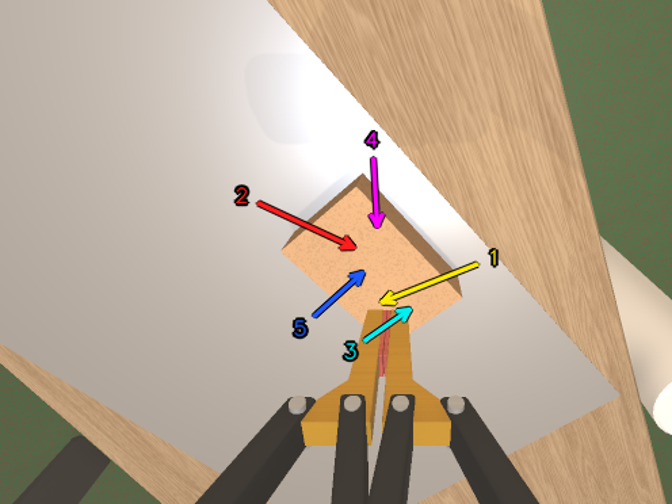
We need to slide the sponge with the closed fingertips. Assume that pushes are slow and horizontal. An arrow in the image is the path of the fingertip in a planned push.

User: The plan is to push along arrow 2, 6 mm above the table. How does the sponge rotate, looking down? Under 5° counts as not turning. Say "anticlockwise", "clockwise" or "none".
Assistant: none
